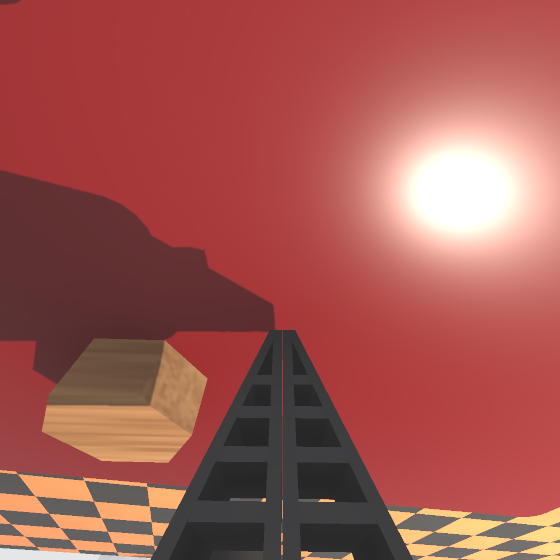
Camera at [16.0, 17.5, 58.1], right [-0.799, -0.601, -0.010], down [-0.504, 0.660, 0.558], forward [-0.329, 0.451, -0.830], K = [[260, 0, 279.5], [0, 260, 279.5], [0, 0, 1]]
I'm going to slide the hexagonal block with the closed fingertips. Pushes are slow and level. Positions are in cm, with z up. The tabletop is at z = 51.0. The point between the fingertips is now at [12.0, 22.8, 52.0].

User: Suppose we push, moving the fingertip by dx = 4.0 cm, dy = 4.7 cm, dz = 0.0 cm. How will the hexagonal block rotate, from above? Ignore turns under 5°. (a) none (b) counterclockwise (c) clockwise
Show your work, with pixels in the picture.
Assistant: The push goes from [282, 343] to [118, 367].
In the picture, it goes mostly left.
The center of mass is at [132, 402]. Projected to the push's height, it's at [134, 398].
The push's line passes above the center of mass.
Pushing left, above the center of mass, turns it counterclockwise.
Answer: b
